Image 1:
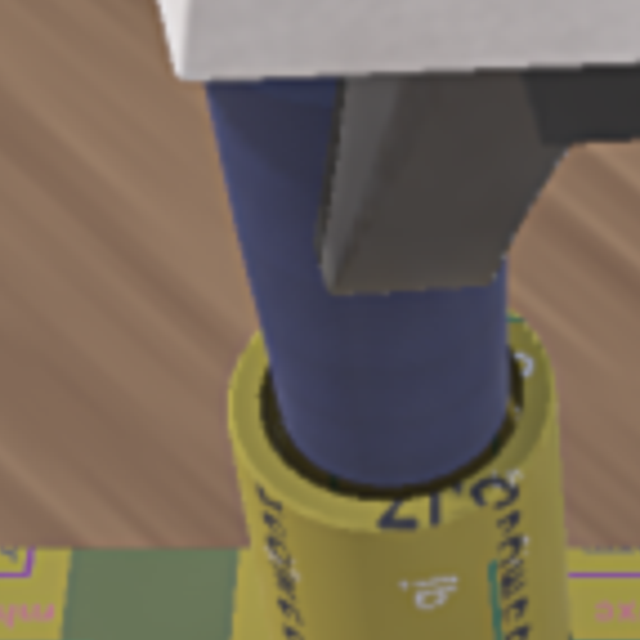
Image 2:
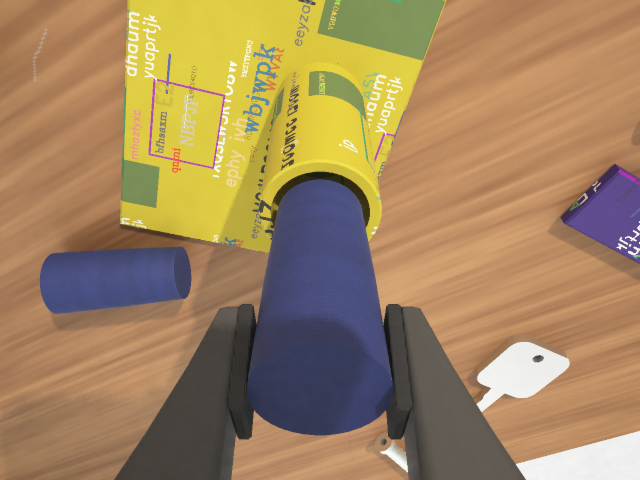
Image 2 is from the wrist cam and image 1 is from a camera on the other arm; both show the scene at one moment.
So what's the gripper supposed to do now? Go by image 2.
It's lined up and straight, so slide it straight in.
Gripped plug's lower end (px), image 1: [394, 394]
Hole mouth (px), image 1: [391, 395]
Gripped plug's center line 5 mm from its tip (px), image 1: [388, 347]
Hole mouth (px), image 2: [320, 214]
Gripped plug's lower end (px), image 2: [319, 216]
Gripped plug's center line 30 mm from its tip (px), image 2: [319, 343]
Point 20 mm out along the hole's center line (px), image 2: [320, 291]
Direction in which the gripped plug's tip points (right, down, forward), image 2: [0.00, -0.61, 0.79]
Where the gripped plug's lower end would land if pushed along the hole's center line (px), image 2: [319, 215]
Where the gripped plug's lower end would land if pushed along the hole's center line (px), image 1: [394, 395]
